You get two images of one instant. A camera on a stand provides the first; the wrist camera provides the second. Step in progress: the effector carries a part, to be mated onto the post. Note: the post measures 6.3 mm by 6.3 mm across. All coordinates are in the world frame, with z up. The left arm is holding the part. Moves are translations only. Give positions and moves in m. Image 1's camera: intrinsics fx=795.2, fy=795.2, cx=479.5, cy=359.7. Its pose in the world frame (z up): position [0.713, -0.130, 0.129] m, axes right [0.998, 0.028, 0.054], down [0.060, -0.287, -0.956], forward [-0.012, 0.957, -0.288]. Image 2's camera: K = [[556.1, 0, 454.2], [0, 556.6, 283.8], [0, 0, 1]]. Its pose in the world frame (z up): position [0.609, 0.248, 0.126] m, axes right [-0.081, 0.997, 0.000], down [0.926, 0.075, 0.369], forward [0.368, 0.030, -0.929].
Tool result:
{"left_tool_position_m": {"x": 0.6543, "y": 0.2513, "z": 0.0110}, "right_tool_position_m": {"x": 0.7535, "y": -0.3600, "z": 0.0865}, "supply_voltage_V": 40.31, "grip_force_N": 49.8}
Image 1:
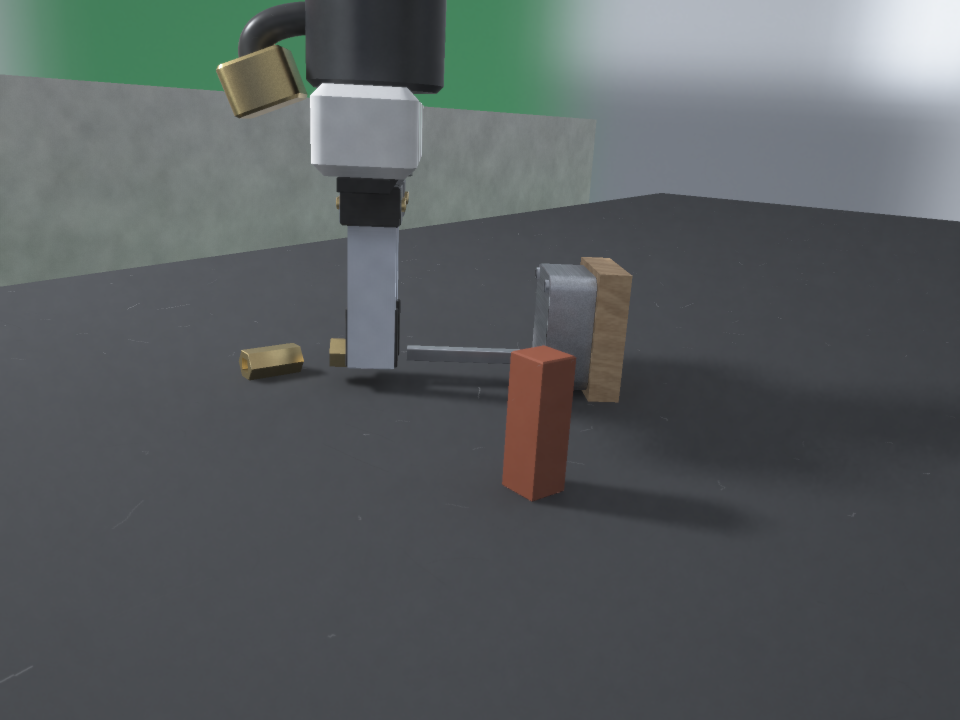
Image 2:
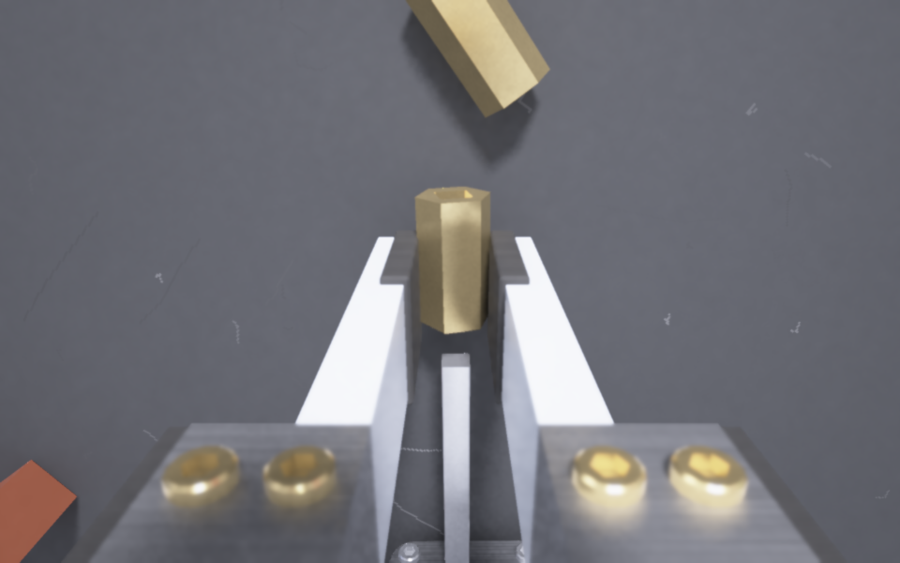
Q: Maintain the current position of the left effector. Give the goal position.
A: {"x": 0.6543, "y": 0.2513, "z": 0.0110}
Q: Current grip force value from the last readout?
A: 49.8 N
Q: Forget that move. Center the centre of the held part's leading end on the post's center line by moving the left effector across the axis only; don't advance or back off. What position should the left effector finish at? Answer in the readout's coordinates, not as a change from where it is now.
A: {"x": 0.6543, "y": 0.2513, "z": 0.0122}
